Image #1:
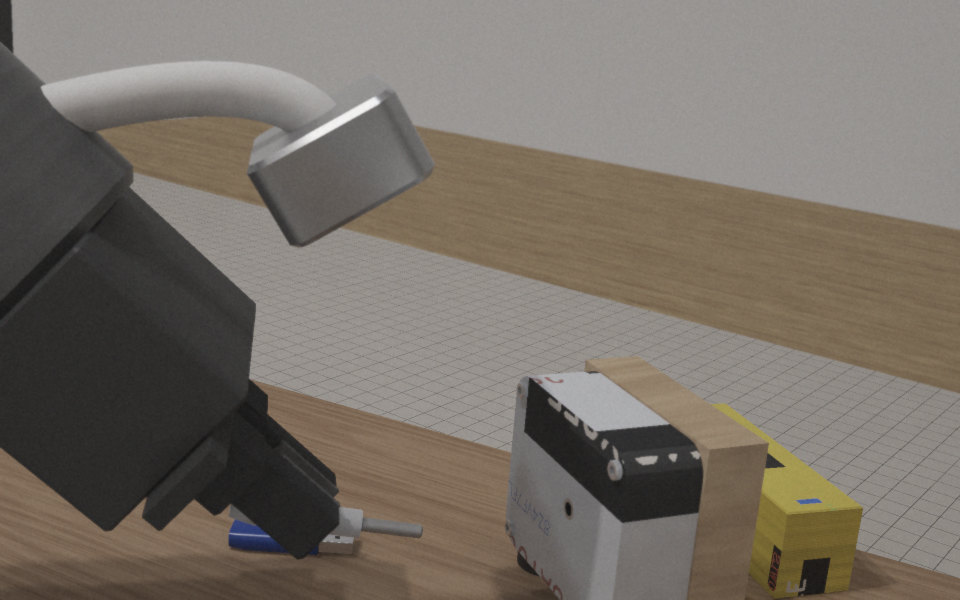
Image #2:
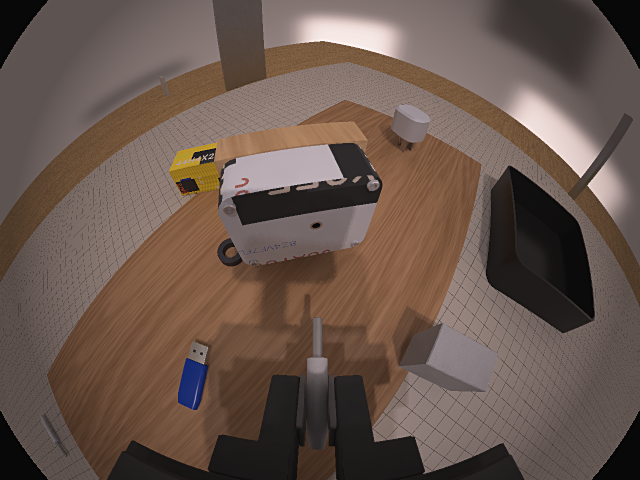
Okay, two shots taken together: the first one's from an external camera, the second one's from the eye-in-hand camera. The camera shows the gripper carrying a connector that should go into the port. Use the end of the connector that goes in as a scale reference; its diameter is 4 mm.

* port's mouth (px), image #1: [568, 509]
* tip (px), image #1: [421, 531]
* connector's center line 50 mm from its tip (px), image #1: [247, 509]
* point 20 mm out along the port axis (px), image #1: [506, 516]
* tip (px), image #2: [317, 317]
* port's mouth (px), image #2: [316, 225]
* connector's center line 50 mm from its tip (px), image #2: [317, 437]
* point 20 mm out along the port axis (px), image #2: [326, 261]
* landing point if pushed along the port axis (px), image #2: [298, 236]
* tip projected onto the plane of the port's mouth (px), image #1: [552, 515]

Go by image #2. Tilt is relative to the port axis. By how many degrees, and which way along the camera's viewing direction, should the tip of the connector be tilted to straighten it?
10° toward the camera

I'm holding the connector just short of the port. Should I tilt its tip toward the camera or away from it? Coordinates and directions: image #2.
Toward the camera.

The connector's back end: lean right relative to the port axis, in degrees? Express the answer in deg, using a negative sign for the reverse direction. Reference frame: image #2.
-13

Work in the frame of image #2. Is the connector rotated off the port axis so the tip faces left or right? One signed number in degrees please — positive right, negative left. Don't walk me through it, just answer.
13

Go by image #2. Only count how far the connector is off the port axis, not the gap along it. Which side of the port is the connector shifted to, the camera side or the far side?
The far side, 5.4 mm.
